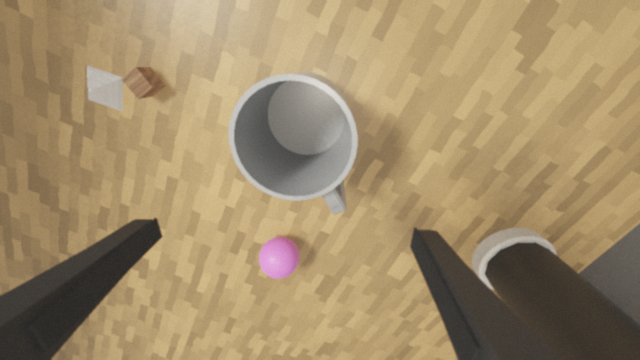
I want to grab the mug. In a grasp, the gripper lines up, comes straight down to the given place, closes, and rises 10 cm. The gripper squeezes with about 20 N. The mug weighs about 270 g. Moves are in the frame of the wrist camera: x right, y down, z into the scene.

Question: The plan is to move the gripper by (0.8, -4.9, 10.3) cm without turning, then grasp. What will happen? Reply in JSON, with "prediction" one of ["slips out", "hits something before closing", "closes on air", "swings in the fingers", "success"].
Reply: {"prediction": "hits something before closing"}

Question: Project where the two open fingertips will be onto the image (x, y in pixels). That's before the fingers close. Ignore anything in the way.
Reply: (253, 141) and (373, 144)

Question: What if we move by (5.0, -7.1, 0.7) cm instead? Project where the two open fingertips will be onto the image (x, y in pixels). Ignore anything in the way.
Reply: (292, 54) and (529, 57)

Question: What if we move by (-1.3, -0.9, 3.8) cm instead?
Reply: (181, 197) and (360, 203)

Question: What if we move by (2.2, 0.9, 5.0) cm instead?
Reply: (253, 226) and (418, 232)

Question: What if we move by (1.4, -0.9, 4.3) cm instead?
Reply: (234, 196) and (407, 202)
